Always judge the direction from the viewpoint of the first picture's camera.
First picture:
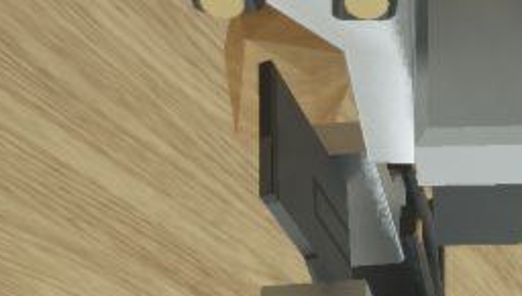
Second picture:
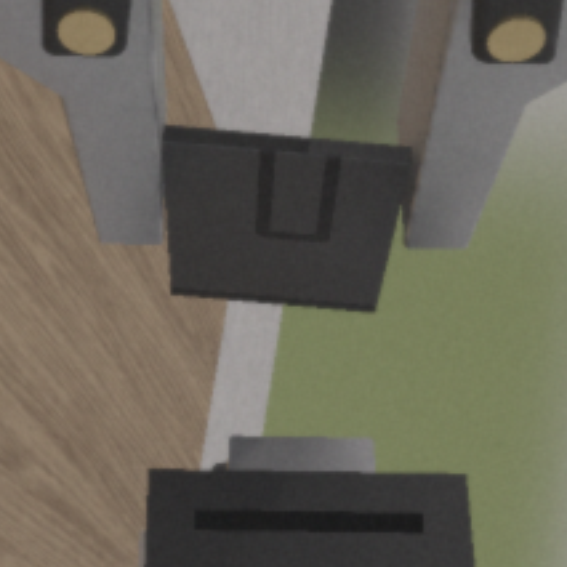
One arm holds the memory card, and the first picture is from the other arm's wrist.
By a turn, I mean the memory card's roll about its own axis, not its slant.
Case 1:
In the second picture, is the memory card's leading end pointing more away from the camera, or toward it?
Away

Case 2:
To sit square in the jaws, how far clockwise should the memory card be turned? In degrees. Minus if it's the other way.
+5

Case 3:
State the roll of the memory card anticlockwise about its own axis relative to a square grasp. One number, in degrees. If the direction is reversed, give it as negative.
+5
